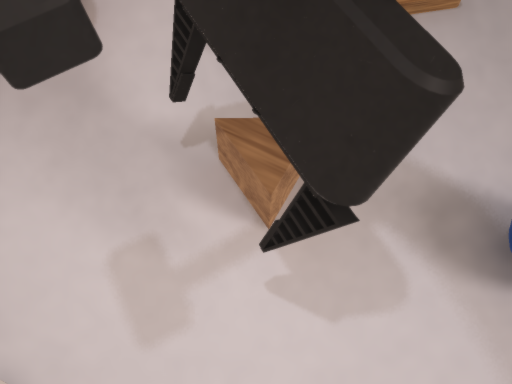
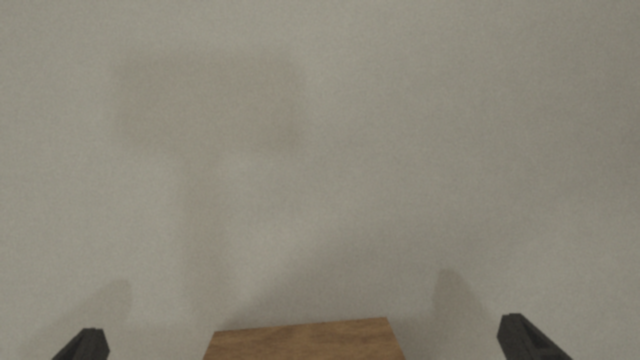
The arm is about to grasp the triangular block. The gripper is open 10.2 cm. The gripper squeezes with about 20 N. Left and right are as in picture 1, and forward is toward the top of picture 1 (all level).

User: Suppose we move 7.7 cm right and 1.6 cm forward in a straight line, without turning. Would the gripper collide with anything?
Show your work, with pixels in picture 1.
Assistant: Path of the gripper's tip: [218, 166] to [357, 143]
Height above the table: 3.8 cm to 3.8 cm
Nothing is in the way.
Answer: No.
